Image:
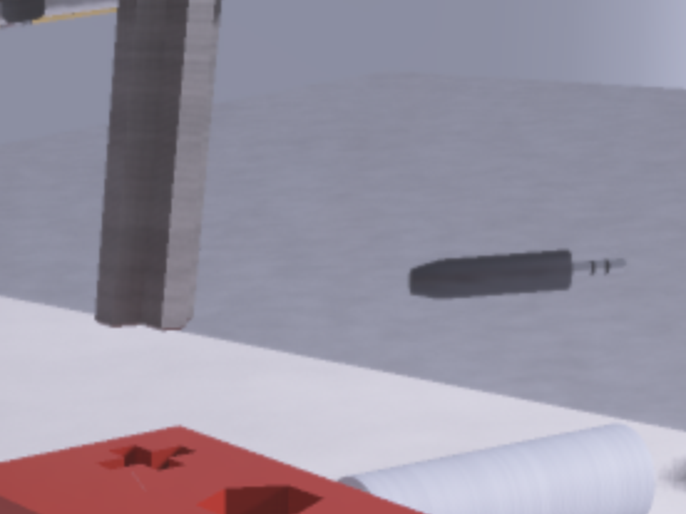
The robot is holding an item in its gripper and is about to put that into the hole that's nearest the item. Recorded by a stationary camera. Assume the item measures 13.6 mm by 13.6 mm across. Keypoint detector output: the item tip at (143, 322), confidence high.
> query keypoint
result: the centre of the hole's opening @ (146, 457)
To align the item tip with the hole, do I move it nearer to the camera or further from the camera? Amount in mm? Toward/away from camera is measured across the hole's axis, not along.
further, 1.4 mm
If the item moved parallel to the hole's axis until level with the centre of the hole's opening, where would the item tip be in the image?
(146, 460)
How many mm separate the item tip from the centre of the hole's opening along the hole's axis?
19.4 mm
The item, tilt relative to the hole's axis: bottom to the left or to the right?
left
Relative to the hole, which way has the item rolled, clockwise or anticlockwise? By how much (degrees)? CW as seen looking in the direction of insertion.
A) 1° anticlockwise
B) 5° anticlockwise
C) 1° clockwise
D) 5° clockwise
B
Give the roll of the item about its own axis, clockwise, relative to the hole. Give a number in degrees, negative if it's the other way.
-5
